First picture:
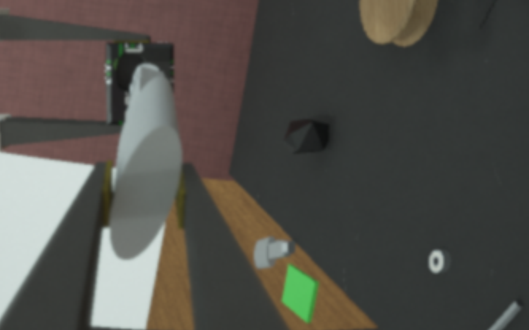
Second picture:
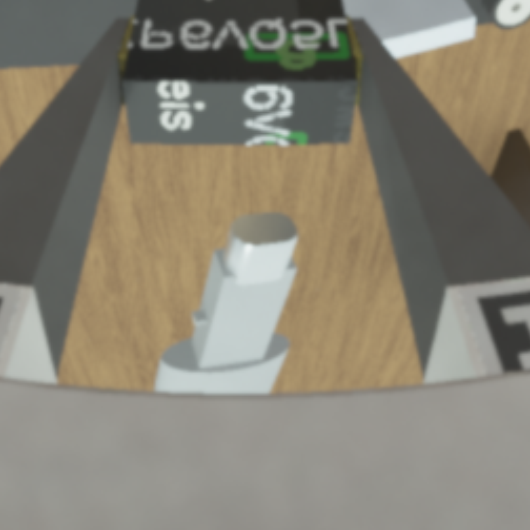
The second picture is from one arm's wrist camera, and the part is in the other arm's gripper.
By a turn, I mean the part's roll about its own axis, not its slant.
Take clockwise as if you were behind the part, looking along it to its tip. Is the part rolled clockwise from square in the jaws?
Yes
